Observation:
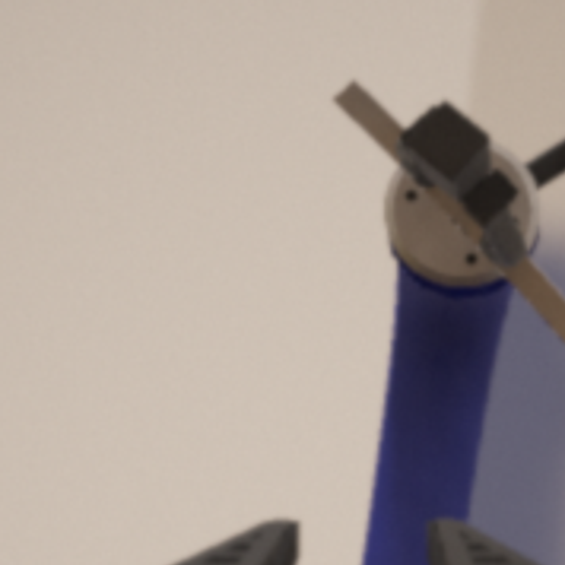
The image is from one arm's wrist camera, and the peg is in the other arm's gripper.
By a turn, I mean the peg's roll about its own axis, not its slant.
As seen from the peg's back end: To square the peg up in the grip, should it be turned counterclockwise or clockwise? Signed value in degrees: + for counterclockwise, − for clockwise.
6

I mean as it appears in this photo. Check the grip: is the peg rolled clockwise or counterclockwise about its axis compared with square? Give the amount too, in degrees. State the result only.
6° counterclockwise

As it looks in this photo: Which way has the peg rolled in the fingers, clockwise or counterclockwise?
counterclockwise
